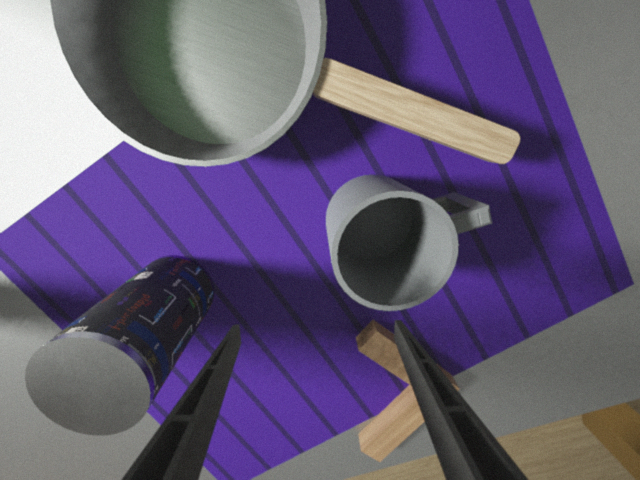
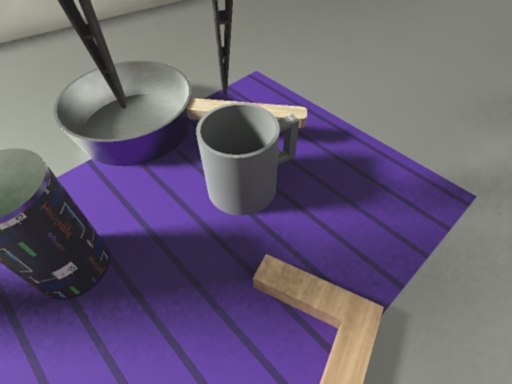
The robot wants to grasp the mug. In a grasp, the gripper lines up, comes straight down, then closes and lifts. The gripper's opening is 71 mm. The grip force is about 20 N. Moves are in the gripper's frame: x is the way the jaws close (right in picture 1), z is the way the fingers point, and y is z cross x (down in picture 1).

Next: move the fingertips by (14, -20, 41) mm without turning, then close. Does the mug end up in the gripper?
No.

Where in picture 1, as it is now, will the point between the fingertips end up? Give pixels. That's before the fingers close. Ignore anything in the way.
(340, 257)

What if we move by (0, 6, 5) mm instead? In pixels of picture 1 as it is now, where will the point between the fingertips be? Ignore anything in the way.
(317, 335)

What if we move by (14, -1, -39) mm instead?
(360, 393)

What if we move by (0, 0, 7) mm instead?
(317, 323)

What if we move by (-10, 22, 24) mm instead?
(300, 342)
